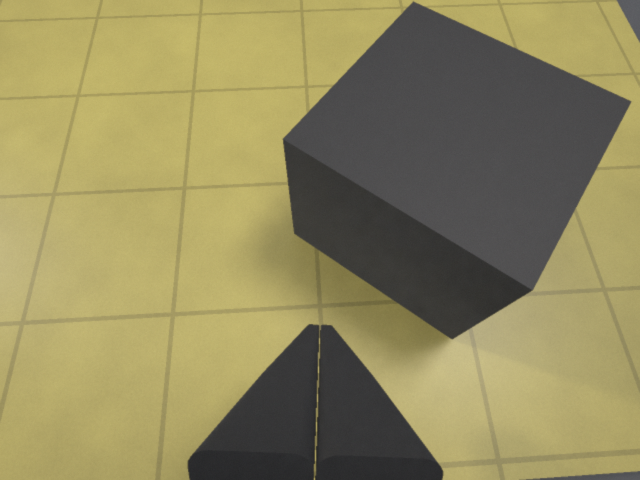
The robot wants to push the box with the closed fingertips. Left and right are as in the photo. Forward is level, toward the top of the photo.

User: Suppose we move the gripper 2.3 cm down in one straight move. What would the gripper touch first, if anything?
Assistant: Nothing

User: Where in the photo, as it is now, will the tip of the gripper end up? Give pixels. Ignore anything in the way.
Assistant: [319, 352]

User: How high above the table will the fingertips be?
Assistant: 2.2 cm

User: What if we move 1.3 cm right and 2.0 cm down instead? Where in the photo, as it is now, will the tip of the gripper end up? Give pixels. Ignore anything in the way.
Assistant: [357, 351]

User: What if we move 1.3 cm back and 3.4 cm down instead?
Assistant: [318, 396]
